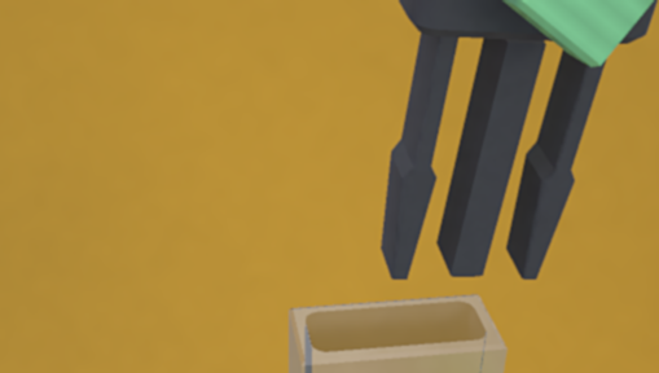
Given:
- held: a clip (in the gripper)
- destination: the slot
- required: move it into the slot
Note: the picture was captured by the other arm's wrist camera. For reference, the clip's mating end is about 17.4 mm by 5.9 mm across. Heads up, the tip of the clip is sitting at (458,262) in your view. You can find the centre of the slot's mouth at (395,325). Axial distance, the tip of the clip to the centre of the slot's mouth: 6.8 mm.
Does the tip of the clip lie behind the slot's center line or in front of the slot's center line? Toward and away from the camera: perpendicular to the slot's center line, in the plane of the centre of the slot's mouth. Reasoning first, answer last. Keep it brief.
Leading end at (458,262), slot at (395,325)
Gap along the axis ≈ 6.8 mm
Pushed straight in, it lands at (451,316)
Its miss has a component of 15.1 px away from the viewer
Scale that way ≈ 5.29 px/mm
Offset = 15.1 / 5.29 = 2.9 mm
Final answer: Behind
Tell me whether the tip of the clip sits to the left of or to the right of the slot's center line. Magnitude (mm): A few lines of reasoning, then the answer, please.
Leading end at (458,262), slot at (395,325)
Gap along the axis ≈ 6.8 mm
Pushed straight in, it lands at (451,316)
Its miss has a component of 55.6 px to the right
Scale that way ≈ 9.32 px/mm
Offset = 55.6 / 9.32 = 6.0 mm
Final answer: 6.0 mm right
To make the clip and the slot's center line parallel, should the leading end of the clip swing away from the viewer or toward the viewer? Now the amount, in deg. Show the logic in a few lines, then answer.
If it were straight, the clip would be seen about 59° from end-on
It's seen about 56° from end-on
Its rear end leans 59 - 56 = 3° toward the viewer, so its leading end points away from the viewer
Final answer: 3° toward
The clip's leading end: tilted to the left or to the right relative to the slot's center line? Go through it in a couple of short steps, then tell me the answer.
Leading end at (458,262)
20 mm back along its center line: (502,86)
If it were straight, that would be at (479,80)
The difference has a component of 22.7 px to the right
At about 10.98 px/mm, that's 22.7 / 10.98 = 2.1 mm
Its rear end leans asin(2.1 / 20) = 6° that way, so its leading end points to the left
Final answer: Left
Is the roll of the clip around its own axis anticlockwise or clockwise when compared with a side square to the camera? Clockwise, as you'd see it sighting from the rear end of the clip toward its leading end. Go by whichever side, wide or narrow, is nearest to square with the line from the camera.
Anticlockwise
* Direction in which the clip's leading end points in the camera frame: [-0.10, 0.78, 0.62]
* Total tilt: 7°
